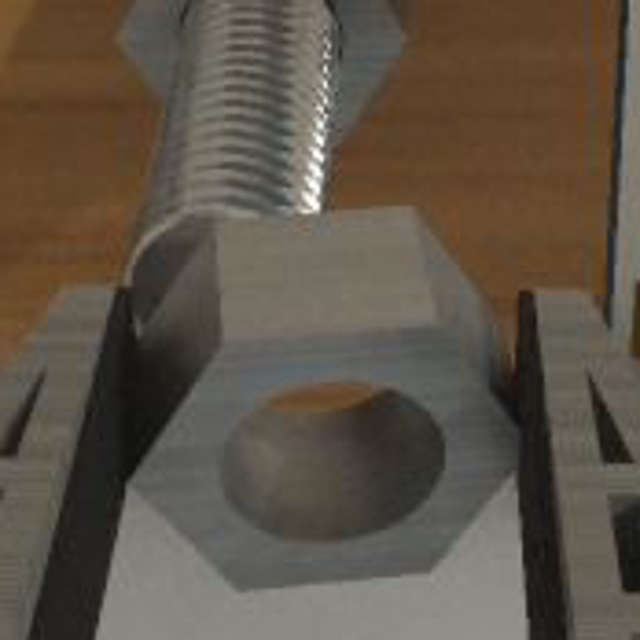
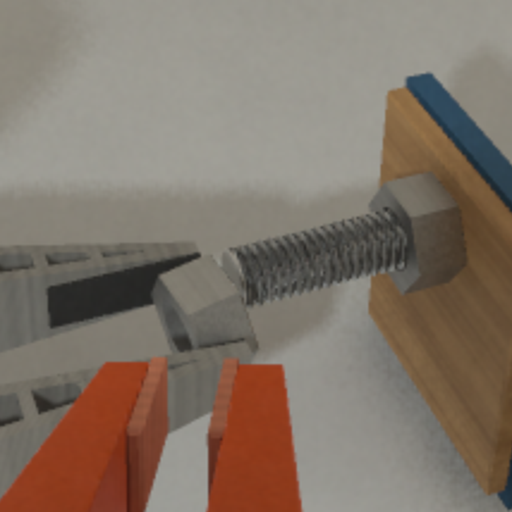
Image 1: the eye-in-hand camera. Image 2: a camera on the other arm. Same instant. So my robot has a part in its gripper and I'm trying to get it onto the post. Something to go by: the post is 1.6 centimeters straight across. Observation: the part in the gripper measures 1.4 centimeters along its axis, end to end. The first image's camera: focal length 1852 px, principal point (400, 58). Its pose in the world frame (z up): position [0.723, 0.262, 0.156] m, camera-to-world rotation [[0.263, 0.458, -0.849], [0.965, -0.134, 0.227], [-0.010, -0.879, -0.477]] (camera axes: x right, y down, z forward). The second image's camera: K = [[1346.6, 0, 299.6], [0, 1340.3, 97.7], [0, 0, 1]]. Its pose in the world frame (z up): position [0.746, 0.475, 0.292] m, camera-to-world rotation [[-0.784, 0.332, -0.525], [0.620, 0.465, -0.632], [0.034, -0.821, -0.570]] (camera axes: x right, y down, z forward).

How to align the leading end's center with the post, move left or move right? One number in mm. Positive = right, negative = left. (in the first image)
-7.9

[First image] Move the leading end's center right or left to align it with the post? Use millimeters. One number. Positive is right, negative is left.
-7.9

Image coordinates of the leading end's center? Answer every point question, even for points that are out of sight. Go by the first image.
(316, 337)

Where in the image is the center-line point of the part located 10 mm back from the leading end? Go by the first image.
(328, 429)

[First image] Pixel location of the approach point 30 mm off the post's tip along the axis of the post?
(177, 561)

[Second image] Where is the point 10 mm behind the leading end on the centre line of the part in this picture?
(192, 326)

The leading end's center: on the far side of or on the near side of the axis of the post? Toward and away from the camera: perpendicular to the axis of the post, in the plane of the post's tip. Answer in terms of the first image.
Far side

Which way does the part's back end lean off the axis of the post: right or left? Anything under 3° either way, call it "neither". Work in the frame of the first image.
Right

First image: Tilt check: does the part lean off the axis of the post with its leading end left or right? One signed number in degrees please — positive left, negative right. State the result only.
9

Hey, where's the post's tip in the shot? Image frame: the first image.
(220, 293)

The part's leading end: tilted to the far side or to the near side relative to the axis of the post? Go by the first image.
Near side

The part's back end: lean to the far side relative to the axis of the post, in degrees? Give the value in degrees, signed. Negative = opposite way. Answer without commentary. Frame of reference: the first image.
5

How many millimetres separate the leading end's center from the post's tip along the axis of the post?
3.4 mm

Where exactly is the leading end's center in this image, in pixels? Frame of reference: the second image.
(229, 309)

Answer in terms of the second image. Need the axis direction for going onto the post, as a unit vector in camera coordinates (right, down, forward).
[0.92, -0.19, 0.33]

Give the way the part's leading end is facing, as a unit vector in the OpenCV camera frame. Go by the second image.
[0.86, -0.35, 0.37]

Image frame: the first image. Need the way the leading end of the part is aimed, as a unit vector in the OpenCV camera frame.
[-0.13, -0.56, 0.82]

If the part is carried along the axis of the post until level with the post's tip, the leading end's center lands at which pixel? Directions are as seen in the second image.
(242, 306)

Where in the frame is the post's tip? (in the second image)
(231, 279)

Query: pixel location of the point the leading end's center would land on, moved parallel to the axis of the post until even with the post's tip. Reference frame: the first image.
(318, 311)
